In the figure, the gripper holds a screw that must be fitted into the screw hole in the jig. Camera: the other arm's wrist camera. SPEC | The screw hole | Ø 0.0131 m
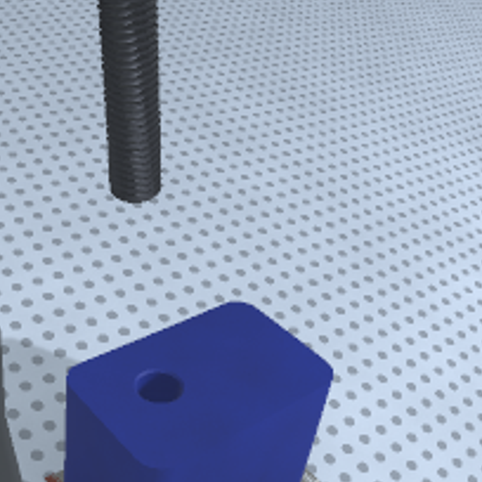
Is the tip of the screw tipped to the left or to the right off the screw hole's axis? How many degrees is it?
4 deg right

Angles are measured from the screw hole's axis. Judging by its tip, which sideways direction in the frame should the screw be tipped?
Left

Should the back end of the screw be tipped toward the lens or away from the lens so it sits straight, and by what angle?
Away from the lens, 9°

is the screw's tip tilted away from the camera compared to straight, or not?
yes

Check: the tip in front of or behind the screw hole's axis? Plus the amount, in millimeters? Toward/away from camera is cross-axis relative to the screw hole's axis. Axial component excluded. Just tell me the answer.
11 mm in front

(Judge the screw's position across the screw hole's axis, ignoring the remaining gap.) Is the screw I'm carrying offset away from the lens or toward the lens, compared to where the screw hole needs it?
It's offset toward the lens.
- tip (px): x=135, y=188
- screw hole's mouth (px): x=159, y=385
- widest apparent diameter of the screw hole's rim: 46 px
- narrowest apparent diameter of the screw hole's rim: 30 px
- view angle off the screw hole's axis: 48 deg
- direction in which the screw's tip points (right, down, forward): [0.10, 0.77, 0.63]
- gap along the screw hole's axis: 68 mm
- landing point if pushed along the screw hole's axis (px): x=119, y=408
